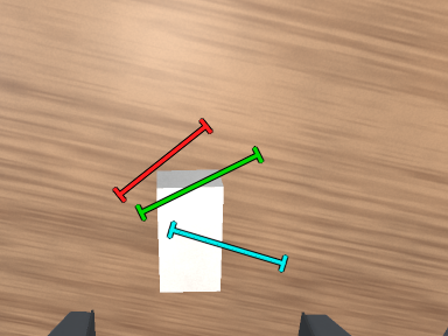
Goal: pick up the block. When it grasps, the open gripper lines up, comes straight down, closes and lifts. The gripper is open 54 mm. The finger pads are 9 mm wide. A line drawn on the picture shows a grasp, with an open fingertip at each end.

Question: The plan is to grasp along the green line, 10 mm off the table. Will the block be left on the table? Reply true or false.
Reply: true
